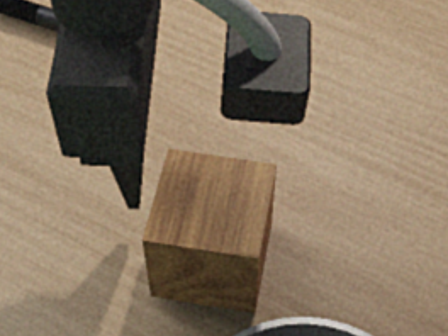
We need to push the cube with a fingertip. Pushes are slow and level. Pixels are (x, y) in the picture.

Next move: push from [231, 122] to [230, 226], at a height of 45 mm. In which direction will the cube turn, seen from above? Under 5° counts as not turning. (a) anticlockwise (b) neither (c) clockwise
c
